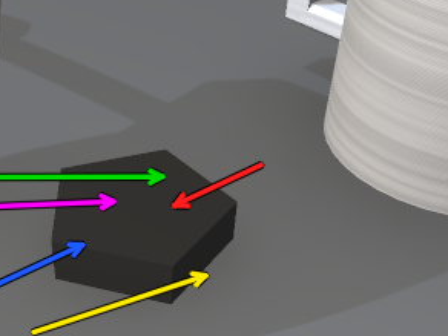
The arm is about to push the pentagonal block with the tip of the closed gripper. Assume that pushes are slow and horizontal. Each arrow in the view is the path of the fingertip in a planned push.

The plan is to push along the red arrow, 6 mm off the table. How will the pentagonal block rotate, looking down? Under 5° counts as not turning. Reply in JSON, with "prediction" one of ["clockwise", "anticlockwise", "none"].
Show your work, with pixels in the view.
The push goes from (261, 164) to (174, 205).
In the view, it goes mostly left.
The center of mass is at (137, 221).
The push's line passes through the center of mass.
Pushing left, through the center of mass, slides it with almost no turn.
Answer: {"prediction": "none"}
